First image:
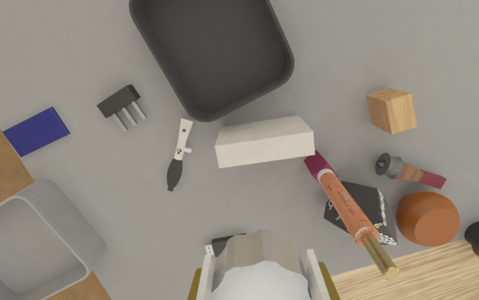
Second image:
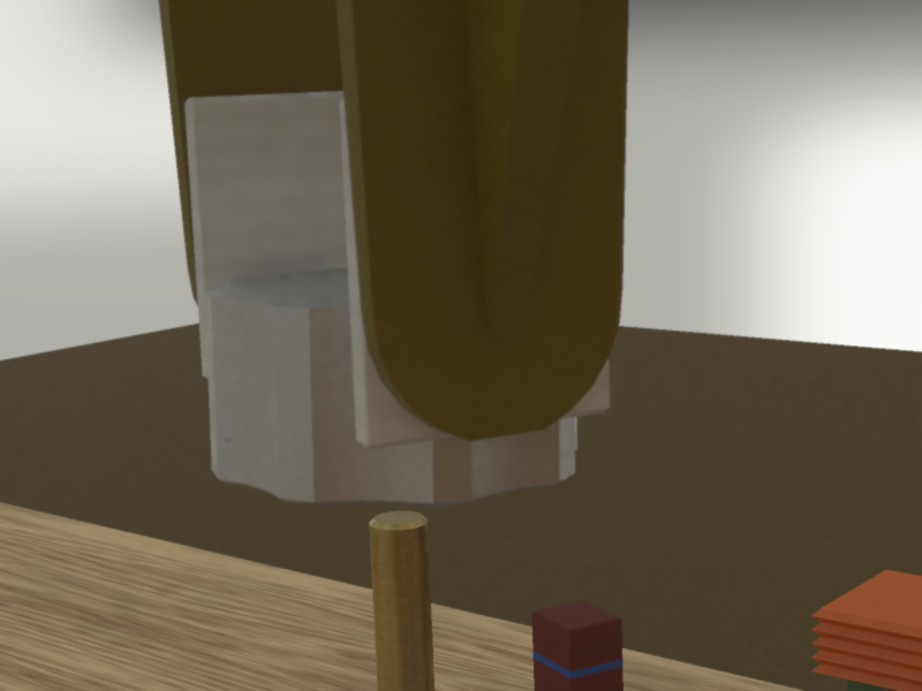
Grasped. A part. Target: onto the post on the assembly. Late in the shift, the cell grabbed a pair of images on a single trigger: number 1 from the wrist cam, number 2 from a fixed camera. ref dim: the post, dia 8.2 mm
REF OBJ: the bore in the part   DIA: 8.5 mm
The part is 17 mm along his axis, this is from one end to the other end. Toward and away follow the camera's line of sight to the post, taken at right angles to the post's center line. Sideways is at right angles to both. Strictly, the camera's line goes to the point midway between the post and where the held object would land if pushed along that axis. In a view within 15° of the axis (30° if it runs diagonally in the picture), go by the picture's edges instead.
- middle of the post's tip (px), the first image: (392, 274)
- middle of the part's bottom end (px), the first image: (259, 265)
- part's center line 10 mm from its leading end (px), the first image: (260, 286)
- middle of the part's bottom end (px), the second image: (398, 462)
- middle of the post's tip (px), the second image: (398, 517)
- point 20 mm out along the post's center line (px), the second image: (391, 377)
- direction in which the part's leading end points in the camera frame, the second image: [0.01, 0.99, 0.15]
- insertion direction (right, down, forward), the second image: [0.04, 0.99, 0.17]
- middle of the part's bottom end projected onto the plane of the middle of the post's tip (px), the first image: (256, 227)
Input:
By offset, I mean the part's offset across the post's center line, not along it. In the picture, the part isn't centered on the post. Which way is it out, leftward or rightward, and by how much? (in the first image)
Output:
Leftward, 51.8 mm
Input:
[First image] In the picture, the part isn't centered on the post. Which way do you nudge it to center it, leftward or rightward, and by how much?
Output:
Rightward, 51.8 mm
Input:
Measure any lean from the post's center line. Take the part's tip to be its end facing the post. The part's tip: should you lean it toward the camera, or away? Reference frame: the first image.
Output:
away
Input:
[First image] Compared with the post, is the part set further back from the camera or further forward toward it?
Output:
Further forward
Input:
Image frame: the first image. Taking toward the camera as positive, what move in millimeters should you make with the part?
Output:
-52.0 mm
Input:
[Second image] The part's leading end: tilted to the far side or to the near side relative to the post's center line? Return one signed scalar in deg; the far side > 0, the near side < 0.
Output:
-1
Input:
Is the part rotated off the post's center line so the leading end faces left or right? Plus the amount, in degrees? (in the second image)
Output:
1° left
